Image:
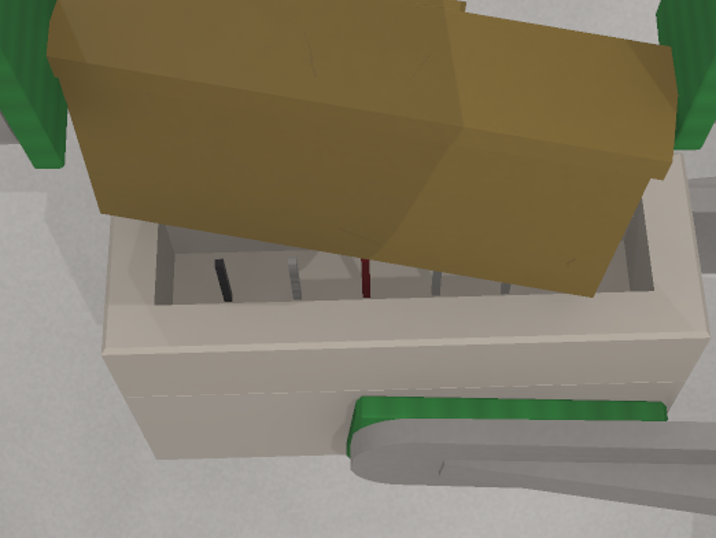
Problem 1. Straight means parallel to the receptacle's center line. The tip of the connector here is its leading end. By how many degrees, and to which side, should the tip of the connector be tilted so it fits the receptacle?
4° to the right
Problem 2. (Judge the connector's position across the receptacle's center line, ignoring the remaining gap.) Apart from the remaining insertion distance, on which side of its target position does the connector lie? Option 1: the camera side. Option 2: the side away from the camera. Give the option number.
2
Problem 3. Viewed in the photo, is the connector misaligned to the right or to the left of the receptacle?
Left
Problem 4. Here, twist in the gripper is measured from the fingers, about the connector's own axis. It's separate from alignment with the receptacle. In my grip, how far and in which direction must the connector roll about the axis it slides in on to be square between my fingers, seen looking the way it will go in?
11° counterclockwise
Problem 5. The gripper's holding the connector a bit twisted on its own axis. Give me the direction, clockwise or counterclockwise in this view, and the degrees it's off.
Clockwise, 11°
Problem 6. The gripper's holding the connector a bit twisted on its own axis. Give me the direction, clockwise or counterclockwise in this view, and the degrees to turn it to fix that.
Counterclockwise, 11°
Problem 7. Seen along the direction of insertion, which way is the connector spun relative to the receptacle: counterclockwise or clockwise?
It's spun clockwise.
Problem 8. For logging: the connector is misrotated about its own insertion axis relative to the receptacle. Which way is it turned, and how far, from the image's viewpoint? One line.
clockwise 11 degrees
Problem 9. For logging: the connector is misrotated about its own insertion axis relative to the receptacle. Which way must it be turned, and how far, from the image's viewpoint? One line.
counterclockwise 11 degrees
